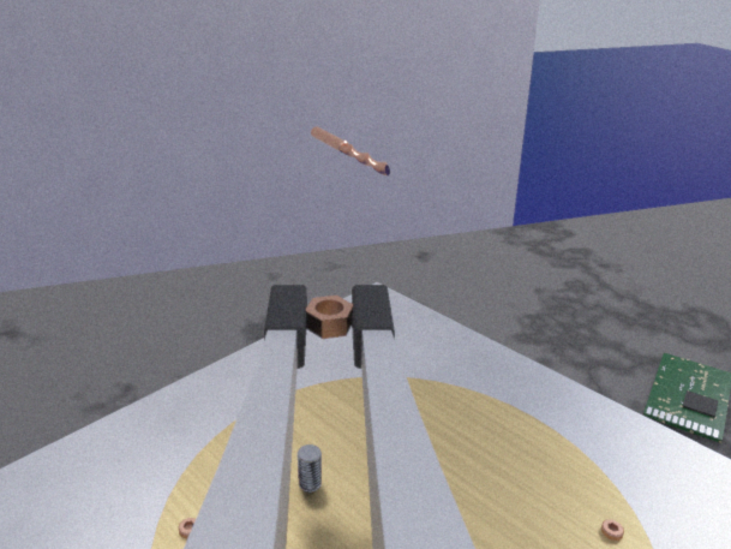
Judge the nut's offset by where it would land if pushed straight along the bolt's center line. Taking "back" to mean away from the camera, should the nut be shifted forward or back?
forward
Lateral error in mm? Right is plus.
4.9 mm
